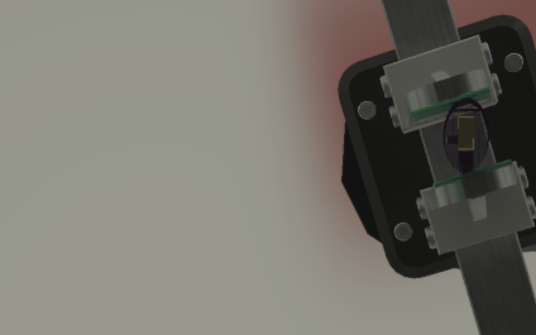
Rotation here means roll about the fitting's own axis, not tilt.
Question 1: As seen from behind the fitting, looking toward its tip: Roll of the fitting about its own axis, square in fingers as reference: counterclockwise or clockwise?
counterclockwise

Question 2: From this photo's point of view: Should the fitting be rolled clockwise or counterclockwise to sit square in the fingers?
counterclockwise

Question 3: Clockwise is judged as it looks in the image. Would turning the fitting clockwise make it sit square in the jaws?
no
